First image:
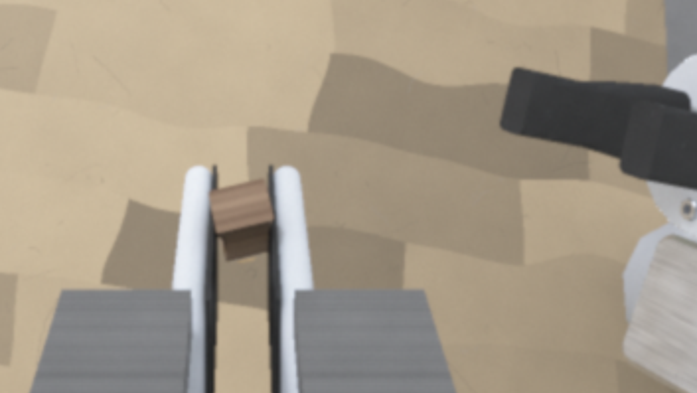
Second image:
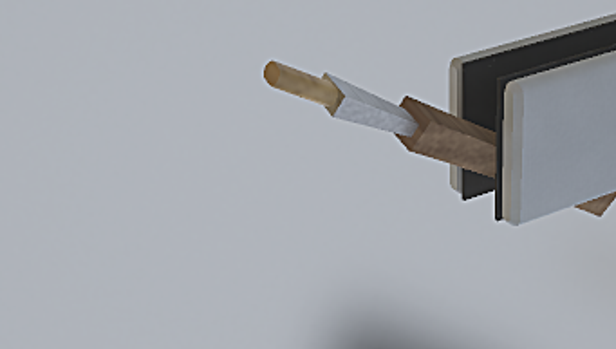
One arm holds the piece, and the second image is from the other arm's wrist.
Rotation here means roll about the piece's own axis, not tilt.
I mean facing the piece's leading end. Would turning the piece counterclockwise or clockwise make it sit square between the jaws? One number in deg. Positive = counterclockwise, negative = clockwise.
+13.2
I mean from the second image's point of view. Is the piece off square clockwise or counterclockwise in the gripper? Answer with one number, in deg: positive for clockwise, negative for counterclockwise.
+13.2
